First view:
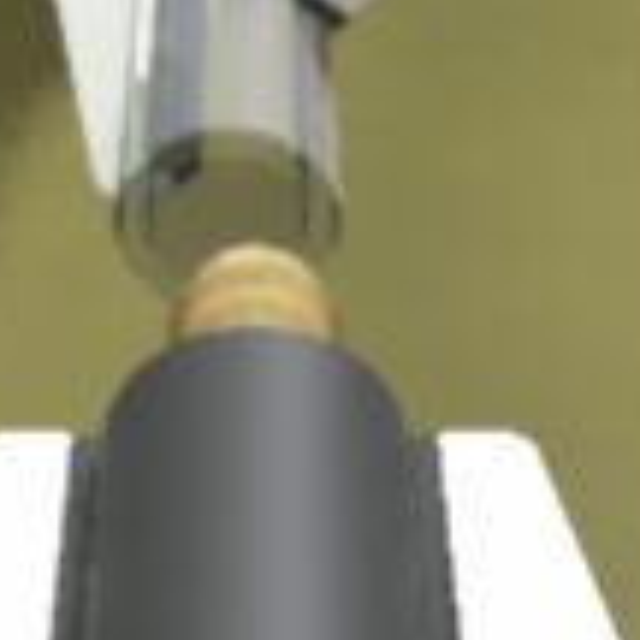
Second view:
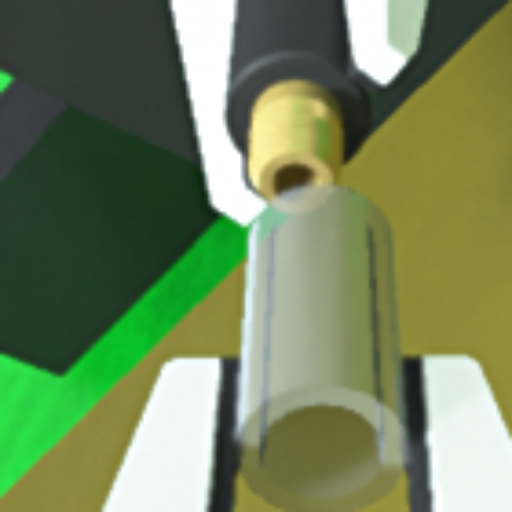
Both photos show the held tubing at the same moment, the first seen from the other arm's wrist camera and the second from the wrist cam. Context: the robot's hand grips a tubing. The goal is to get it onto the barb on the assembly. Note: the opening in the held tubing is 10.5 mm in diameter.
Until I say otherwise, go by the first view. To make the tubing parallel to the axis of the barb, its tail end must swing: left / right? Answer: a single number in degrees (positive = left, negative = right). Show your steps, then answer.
Leading end at (226, 225)
20 mm back along its center line: (229, 60)
If it were straight, that would be at (229, 60)
The difference has a component of 0.0 px left
At about 14.17 px/mm, that's 0.0 / 14.17 = 0.0 mm
Its tail end leans asin(0.0 / 20) = 0° that way
So: 0
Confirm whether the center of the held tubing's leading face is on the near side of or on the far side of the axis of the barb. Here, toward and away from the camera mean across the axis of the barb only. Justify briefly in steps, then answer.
The first view: leading end at (226, 225), barb at (254, 300)
The second view: leading end at (321, 243), barb at (295, 183)
Let g be the gap along the axis, d the offset away from the first view's camera, and s the offset to the right in the first view
s ≈ -1.8 mm
In the first view it looks 4.8 mm out along the axis: 0.6 g - 0.8 d - 0.01 s = 4.8
In the second view it looks 5.9 mm out along the axis: 0.55 g + 0.51 d + 0.66 s = 5.9
Solving: g = 10.9 mm, d = 2.2 mm
So: Far side
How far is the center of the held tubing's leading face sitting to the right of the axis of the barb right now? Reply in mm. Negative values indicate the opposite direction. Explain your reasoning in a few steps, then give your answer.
Leading end at (226, 225), barb at (254, 300)
Gap along the axis ≈ 10.9 mm
Pushed straight on, it lands at (225, 329)
Its miss has a component of 29.3 px left
Scale that way ≈ 16.68 px/mm
Offset = 29.3 / 16.68 = 1.8 mm
So: -1.8
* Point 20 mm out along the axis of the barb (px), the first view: (254, 118)
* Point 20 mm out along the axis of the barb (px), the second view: (292, 299)
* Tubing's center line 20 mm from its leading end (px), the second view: (321, 374)
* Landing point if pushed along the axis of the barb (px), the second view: (321, 183)
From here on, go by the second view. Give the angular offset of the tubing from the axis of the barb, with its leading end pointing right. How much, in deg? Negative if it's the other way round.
0
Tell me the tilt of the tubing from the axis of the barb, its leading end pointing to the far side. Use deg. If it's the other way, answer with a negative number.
0
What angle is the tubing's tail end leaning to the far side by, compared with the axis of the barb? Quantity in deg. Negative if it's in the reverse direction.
0
